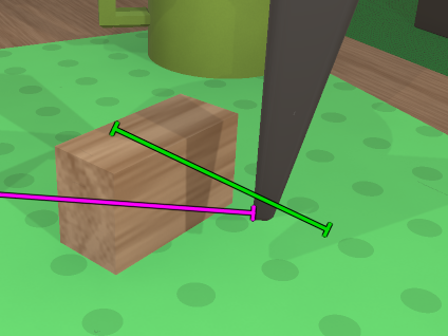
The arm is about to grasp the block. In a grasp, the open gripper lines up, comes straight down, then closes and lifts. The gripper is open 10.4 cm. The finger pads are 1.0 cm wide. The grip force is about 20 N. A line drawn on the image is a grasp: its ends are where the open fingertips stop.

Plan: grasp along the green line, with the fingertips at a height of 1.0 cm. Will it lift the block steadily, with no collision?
Yes
